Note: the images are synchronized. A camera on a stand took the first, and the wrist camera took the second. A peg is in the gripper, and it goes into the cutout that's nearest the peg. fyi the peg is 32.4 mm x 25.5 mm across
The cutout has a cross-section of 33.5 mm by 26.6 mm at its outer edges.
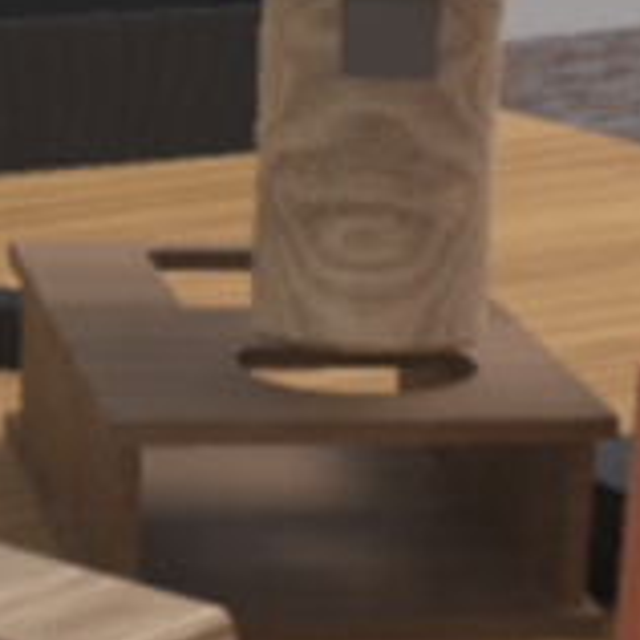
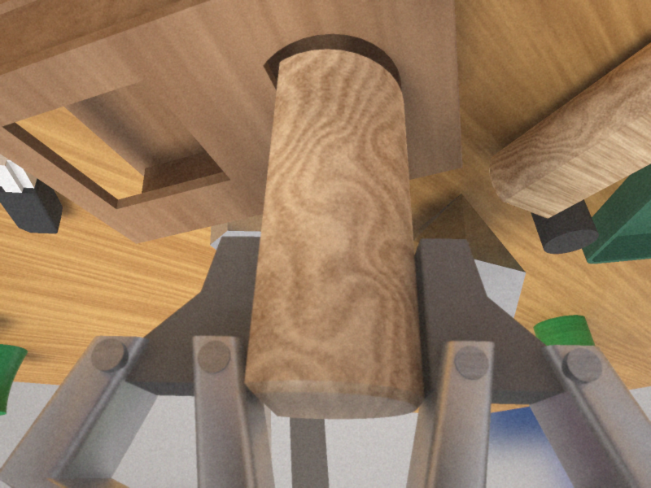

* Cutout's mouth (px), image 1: [357, 362]
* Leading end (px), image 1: [366, 337]
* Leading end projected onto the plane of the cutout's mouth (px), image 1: [364, 363]
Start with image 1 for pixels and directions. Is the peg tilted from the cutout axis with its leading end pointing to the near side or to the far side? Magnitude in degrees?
Near side, 6°
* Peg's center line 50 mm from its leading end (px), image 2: [321, 328]
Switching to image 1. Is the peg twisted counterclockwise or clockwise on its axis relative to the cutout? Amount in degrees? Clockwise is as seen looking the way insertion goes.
Clockwise, 15°
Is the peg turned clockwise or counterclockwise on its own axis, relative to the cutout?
Clockwise
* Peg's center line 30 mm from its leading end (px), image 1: [377, 118]
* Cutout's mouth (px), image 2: [327, 99]
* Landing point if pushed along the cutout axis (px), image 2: [327, 95]
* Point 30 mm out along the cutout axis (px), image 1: [369, 147]
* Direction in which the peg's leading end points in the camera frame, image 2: [0.03, -0.89, 0.46]
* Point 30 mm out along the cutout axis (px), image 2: [339, 211]
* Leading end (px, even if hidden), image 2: [329, 107]
